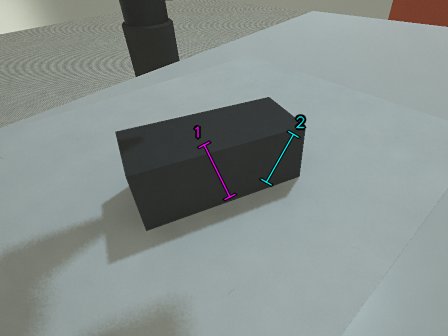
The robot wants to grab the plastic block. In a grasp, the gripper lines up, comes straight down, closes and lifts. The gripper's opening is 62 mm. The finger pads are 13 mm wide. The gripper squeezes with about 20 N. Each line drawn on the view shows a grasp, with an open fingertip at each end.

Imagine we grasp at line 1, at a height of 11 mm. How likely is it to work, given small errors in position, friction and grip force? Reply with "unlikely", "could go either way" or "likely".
likely
